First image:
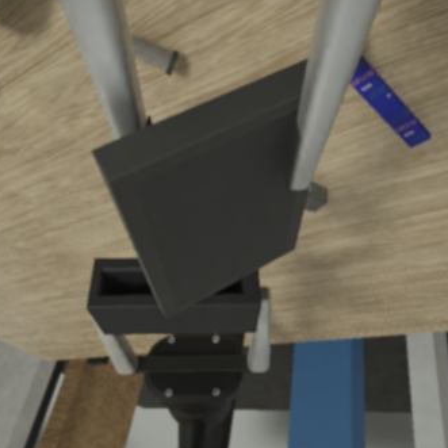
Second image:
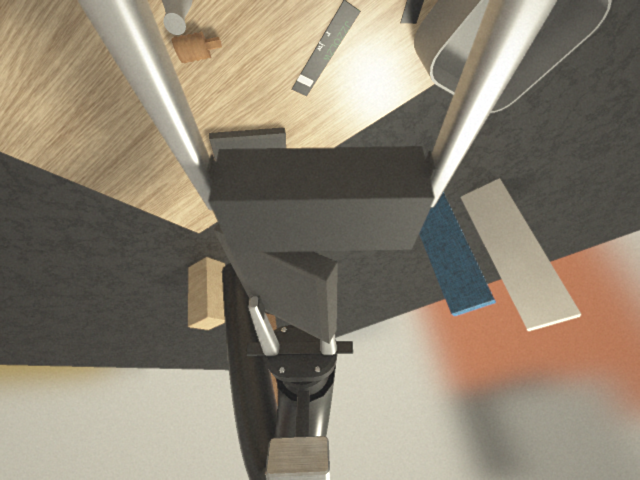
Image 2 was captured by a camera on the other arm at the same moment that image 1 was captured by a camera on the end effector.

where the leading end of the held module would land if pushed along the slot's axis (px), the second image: [269, 232]
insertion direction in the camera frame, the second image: [0.00, -0.52, -0.85]
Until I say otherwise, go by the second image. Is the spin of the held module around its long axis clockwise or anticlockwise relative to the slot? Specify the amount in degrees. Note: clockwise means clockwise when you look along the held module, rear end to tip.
anticlockwise, 28.9°
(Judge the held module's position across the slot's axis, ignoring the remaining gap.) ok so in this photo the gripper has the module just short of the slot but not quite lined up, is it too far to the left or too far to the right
too far to the left
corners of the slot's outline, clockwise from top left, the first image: [103, 270], [242, 268], [243, 291], [100, 293]
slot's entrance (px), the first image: [172, 280]
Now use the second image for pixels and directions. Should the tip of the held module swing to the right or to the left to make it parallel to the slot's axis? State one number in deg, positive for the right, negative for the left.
1.4
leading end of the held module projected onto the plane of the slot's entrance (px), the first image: [226, 283]
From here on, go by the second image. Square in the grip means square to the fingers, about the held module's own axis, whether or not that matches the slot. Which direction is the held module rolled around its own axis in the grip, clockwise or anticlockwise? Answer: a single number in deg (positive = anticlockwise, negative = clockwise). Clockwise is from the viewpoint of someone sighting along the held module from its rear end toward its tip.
28.8
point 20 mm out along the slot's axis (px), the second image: [324, 250]
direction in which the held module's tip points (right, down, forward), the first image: [0.03, 0.51, 0.86]
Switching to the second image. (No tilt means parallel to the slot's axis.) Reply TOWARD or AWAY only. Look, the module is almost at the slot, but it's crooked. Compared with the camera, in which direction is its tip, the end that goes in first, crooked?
AWAY
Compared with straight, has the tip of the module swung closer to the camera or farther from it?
farther
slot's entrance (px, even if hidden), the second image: [324, 228]
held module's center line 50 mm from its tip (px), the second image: [285, 289]
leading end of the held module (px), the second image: [272, 244]
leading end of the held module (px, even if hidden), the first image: [226, 273]
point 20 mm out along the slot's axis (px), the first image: [167, 260]
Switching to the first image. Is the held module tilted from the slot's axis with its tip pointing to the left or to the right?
right
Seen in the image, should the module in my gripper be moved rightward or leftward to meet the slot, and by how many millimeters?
Leftward, 25 mm
